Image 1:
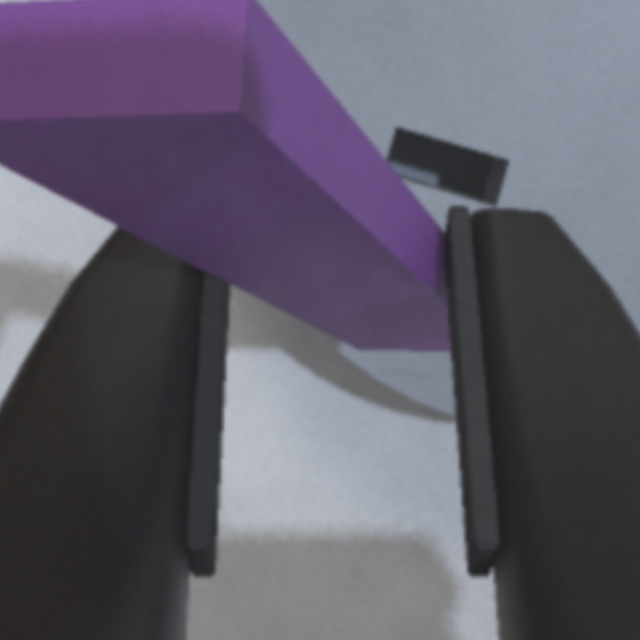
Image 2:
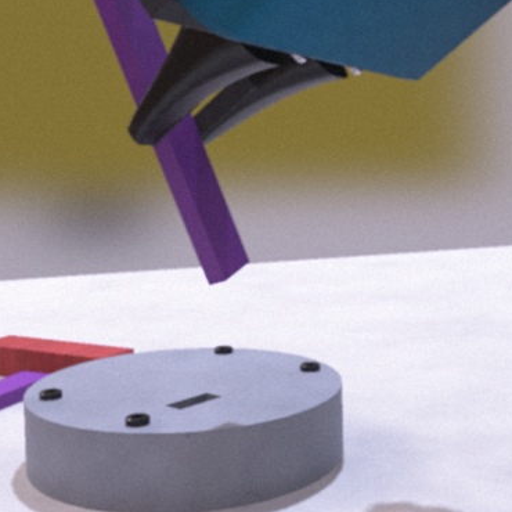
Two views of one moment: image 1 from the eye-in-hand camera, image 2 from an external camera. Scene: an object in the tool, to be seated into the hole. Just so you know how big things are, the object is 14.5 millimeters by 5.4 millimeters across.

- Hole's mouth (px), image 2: (193, 401)
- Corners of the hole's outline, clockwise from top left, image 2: (164, 405), (206, 392), (222, 396), (180, 409)
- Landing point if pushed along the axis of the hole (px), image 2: (233, 411)
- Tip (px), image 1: (428, 324)
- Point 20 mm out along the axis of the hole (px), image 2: (191, 330)
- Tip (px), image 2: (229, 273)

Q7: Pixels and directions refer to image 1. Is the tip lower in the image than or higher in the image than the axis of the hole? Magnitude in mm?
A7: 15.1 mm lower

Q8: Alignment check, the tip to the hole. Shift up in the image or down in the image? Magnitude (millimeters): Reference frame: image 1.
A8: 15.1 mm up
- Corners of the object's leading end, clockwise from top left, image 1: (360, 298), (498, 298), (499, 352), (359, 350)
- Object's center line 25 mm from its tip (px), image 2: (195, 187)
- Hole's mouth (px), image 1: (446, 166)

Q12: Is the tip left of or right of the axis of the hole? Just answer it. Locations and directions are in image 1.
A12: Left
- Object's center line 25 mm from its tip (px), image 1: (379, 287)

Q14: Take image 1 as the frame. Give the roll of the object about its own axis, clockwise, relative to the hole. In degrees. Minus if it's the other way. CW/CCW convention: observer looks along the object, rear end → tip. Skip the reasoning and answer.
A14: -17

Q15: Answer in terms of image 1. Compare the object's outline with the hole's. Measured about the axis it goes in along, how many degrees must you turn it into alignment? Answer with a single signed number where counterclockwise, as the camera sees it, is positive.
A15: -17 degrees
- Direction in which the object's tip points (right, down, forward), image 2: [0.35, 0.93, 0.13]
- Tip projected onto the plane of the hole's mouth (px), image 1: (412, 281)

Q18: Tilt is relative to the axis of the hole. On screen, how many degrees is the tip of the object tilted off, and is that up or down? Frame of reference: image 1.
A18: 16°, down

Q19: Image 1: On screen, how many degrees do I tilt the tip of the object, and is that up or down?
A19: 16°, up

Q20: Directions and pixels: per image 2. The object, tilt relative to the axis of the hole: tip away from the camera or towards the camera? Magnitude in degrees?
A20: 3° away

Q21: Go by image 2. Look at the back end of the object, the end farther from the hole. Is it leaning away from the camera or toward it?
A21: Toward it
